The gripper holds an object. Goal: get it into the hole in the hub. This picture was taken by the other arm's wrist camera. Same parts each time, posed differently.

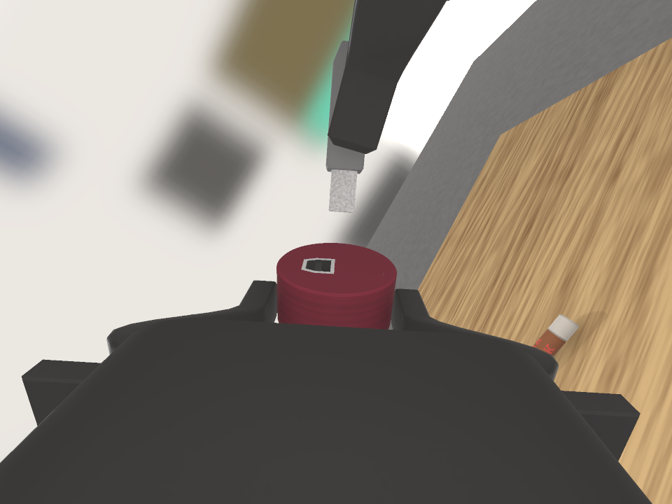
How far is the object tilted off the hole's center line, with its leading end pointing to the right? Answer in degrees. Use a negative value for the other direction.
-1

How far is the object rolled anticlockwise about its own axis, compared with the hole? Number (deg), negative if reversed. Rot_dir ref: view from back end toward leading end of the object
1

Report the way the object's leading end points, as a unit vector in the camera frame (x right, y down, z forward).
[-0.07, 0.99, 0.11]

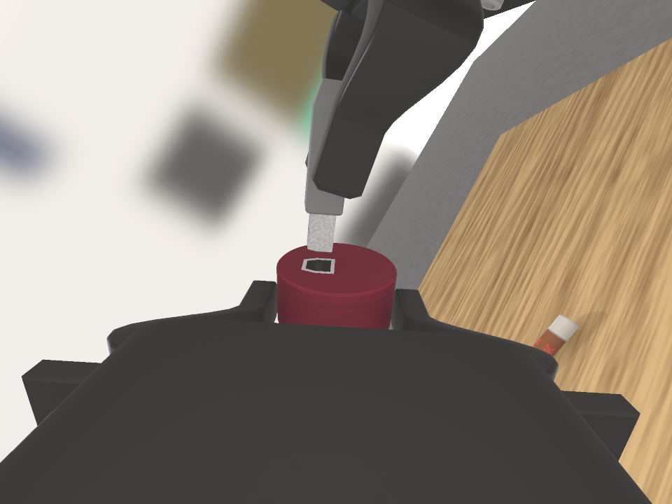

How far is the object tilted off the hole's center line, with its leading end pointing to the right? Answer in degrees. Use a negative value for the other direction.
-4

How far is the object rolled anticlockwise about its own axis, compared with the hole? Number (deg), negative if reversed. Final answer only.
8

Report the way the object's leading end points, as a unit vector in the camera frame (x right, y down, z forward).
[-0.11, 0.91, 0.39]

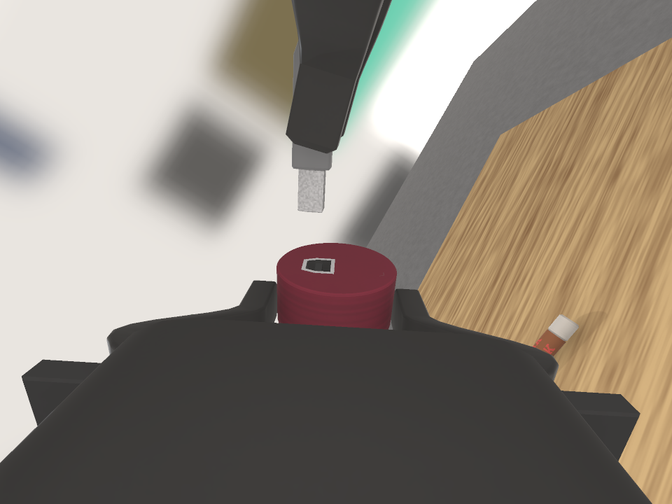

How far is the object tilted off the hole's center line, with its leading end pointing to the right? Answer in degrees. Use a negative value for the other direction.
0

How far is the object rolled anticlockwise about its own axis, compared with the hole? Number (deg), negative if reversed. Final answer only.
-1

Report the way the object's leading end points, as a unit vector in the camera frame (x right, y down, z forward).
[-0.05, 0.96, 0.29]

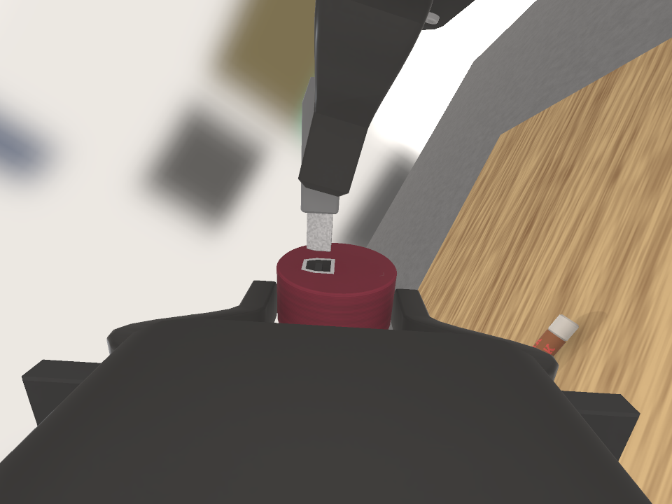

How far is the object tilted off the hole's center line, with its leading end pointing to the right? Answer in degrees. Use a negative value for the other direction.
0

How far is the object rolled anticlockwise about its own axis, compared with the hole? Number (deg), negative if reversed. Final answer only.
0

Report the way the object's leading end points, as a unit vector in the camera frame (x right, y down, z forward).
[-0.05, 0.92, 0.39]

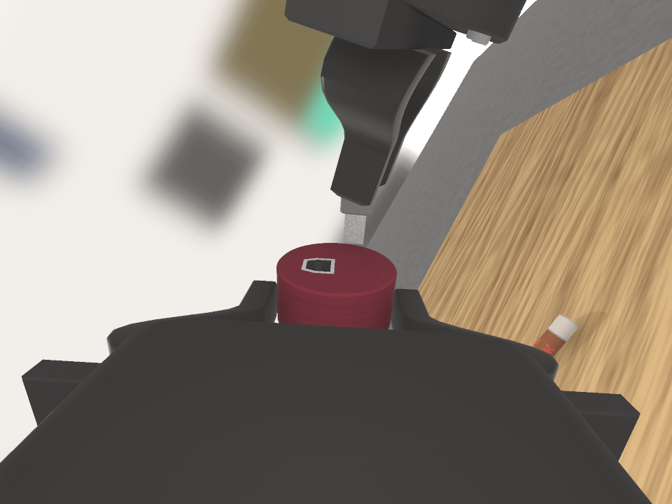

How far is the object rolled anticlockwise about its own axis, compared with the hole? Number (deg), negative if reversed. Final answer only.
-4

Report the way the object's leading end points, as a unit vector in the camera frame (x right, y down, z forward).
[-0.05, 0.85, 0.52]

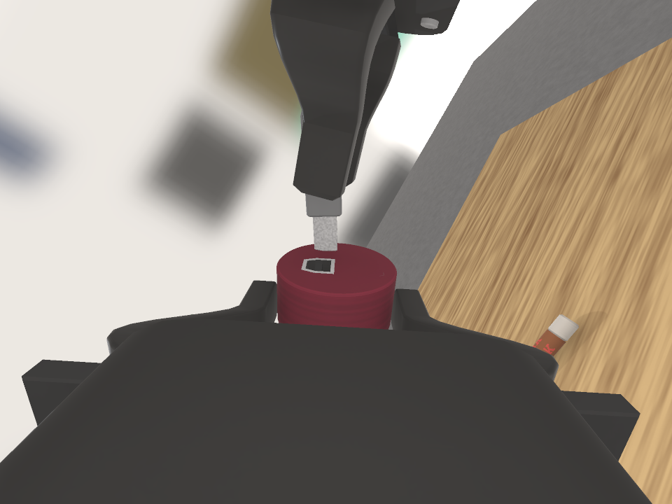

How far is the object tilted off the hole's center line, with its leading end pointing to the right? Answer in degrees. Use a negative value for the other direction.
4

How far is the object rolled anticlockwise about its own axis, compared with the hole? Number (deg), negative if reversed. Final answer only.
1

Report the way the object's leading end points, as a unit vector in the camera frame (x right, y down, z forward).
[0.02, 0.90, 0.44]

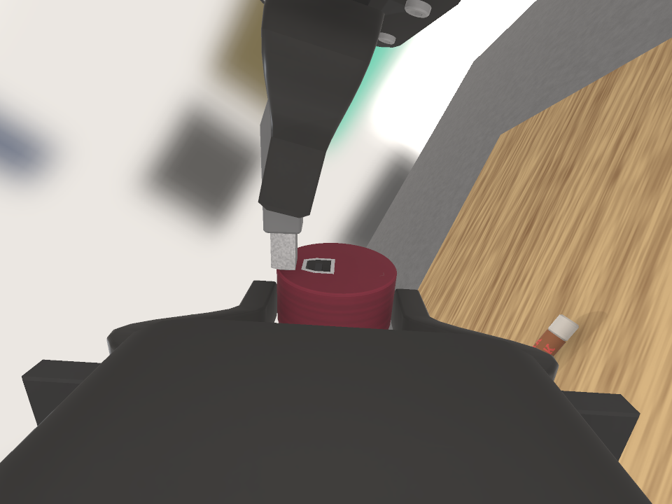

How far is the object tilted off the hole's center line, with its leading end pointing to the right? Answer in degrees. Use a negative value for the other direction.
0

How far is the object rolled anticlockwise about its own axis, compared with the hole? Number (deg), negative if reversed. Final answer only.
3

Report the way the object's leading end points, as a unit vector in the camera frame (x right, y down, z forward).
[-0.05, 0.92, 0.39]

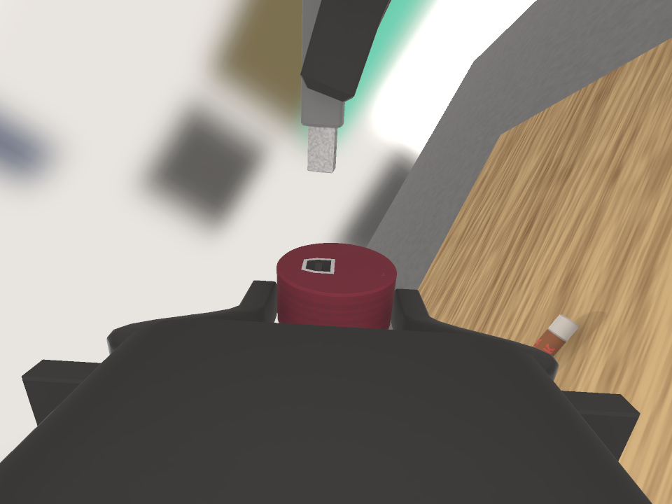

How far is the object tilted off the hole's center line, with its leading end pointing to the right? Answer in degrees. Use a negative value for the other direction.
0

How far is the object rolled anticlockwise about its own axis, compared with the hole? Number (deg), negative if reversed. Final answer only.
-4

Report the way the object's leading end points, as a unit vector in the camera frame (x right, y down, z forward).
[-0.05, 0.92, 0.39]
